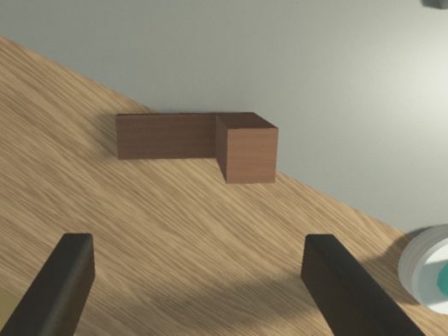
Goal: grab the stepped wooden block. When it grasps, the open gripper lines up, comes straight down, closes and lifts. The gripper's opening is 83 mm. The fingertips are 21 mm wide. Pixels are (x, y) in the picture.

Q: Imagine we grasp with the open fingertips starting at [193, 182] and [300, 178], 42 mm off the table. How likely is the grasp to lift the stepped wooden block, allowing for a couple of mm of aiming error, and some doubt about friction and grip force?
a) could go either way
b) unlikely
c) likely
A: a
